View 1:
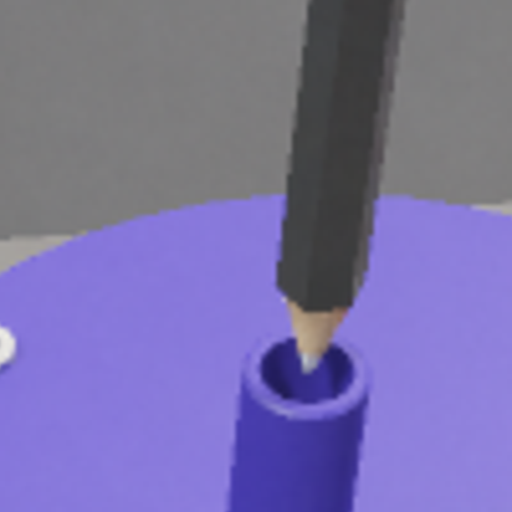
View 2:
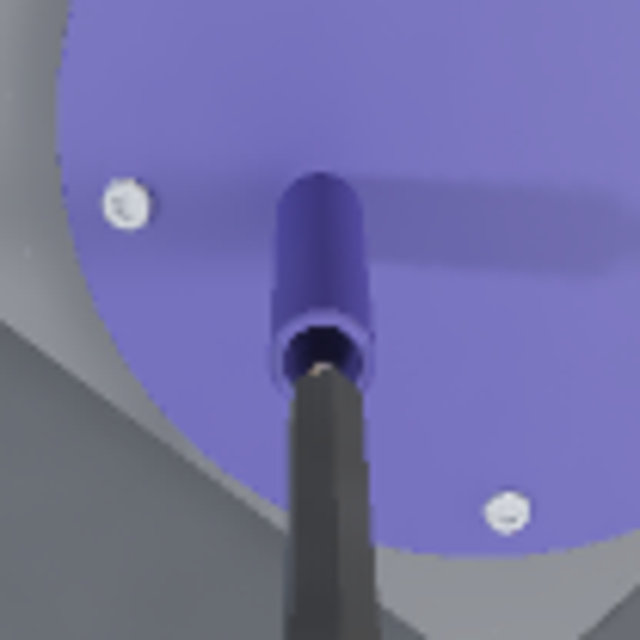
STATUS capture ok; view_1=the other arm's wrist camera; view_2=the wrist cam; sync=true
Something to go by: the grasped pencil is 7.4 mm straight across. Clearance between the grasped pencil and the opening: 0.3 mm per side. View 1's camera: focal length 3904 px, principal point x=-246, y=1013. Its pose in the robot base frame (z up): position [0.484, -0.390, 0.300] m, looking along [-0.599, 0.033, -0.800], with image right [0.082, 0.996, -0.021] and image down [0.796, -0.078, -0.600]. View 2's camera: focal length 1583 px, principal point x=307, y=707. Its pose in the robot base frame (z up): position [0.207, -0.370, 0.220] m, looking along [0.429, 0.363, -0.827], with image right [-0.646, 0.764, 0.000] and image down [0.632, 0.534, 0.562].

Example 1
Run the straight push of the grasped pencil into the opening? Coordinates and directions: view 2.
Yes. It's lined up and straight, so guide it straight in.
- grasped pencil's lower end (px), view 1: x=309, y=368
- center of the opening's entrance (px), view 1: x=307, y=370
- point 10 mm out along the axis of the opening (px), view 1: x=318, y=279
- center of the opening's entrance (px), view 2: x=322, y=363
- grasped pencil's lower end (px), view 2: x=324, y=365
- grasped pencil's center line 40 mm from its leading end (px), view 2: x=328, y=563
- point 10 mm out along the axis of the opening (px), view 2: x=323, y=404
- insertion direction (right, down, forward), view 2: [0.00, -0.56, 0.83]
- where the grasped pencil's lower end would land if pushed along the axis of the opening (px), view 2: x=324, y=364
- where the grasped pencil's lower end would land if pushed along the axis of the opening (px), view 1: x=309, y=369

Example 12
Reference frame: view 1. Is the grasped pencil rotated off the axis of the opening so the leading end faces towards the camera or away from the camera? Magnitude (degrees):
0 deg

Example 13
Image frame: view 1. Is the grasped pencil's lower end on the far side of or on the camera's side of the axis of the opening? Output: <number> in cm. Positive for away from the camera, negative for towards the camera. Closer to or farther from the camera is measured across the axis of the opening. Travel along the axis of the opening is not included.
0.01
